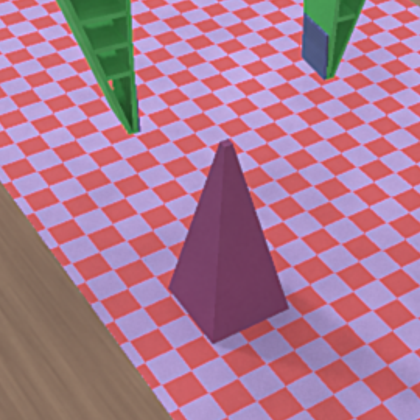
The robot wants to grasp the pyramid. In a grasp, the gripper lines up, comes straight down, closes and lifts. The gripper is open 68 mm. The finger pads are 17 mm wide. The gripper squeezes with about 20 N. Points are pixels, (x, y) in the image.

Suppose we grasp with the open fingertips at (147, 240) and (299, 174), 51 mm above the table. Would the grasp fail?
No
